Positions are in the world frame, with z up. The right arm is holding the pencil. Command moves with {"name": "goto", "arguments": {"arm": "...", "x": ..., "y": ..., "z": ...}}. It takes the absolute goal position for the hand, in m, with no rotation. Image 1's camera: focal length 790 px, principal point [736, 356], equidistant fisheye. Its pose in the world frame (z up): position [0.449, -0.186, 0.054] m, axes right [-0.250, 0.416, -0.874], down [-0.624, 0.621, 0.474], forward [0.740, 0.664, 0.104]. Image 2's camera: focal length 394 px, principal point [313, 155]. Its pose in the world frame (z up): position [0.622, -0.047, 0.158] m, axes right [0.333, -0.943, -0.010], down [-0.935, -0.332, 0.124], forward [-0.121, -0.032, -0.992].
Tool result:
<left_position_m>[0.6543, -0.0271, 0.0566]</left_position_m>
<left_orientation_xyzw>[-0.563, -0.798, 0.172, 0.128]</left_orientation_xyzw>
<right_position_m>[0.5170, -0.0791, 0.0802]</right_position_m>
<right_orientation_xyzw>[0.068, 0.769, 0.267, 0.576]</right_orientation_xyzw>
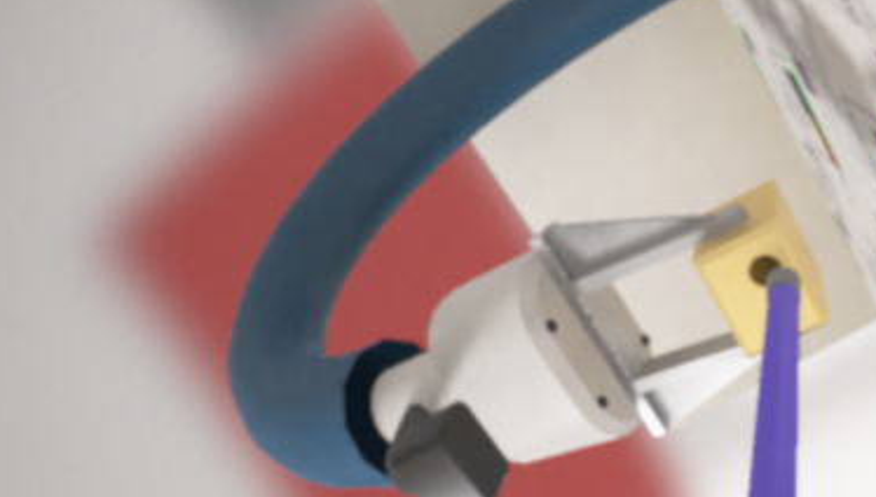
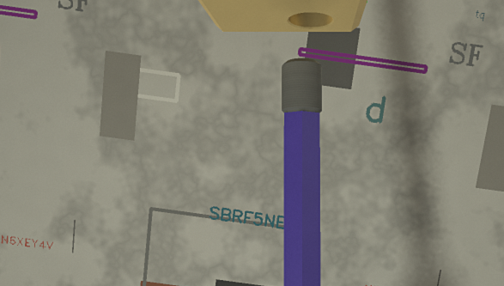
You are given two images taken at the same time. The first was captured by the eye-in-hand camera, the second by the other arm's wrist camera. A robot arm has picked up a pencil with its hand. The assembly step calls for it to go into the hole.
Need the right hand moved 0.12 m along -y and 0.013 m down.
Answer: {"name": "goto", "arguments": {"arm": "right", "x": 0.5170, "y": -0.1991, "z": 0.0672}}

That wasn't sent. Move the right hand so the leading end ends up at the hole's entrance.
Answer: {"name": "goto", "arguments": {"arm": "right", "x": 0.5268, "y": -0.0781, "z": 0.0837}}
